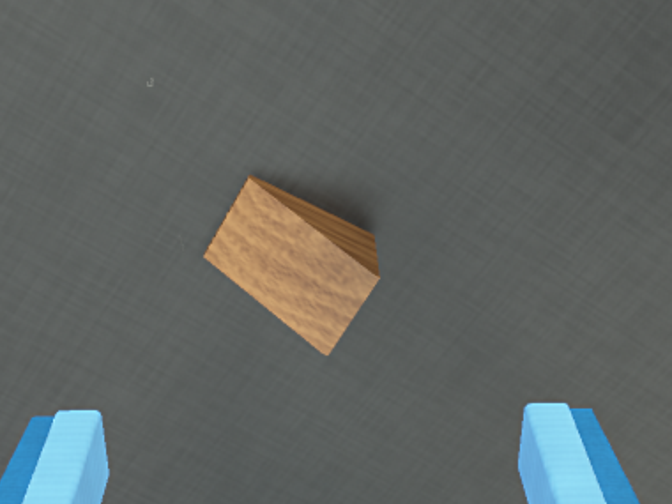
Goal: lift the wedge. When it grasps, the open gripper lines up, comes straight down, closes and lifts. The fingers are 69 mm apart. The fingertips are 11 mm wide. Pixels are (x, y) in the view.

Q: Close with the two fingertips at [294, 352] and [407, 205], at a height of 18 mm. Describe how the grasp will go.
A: It's held firmly, and lifts cleanly.
